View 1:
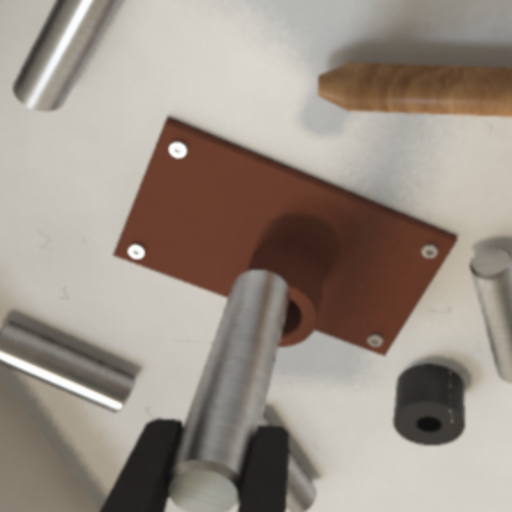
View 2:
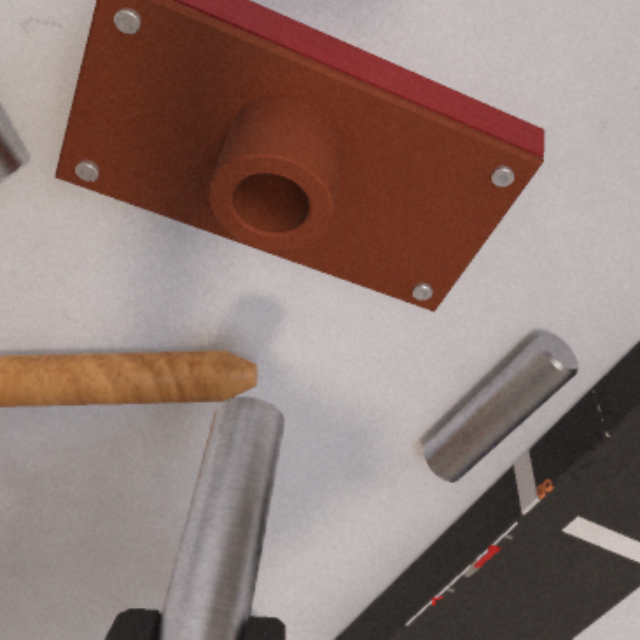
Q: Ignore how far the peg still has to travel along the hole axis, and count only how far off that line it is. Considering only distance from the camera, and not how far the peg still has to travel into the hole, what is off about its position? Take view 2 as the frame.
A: It is too far from the camera
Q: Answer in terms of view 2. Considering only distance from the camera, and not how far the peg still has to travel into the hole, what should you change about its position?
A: Move it closer to the camera
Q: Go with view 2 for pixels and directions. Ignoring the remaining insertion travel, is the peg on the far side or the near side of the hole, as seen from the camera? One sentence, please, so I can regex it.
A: It is on the far side.
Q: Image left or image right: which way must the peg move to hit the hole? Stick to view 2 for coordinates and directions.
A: Image left
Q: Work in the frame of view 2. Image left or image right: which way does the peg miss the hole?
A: Image right
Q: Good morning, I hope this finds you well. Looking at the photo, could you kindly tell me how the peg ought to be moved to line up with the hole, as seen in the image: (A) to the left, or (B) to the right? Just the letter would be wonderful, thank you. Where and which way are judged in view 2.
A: A
